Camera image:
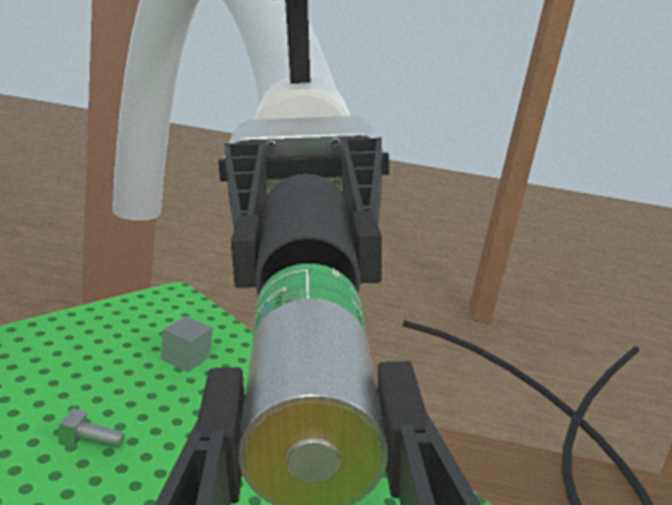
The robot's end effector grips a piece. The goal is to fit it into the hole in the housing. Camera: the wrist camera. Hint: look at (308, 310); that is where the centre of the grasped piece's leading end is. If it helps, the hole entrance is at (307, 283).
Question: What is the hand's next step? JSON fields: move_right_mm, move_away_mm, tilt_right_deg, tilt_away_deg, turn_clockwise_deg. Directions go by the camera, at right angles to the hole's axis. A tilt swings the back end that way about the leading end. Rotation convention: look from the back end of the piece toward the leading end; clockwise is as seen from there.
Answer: {"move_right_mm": 0.1, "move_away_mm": 0.0, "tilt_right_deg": 0, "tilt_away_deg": 0, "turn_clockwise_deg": 0}
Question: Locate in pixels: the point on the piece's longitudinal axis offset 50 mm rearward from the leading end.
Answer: (312, 422)
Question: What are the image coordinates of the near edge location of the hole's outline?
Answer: (306, 238)
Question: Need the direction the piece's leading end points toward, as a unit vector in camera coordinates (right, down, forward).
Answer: [0.00, -0.34, 0.94]
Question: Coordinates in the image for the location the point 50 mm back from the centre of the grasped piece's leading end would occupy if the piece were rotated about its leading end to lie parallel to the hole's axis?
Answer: (312, 422)
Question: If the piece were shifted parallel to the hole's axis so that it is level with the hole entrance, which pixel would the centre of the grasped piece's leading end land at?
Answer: (307, 283)
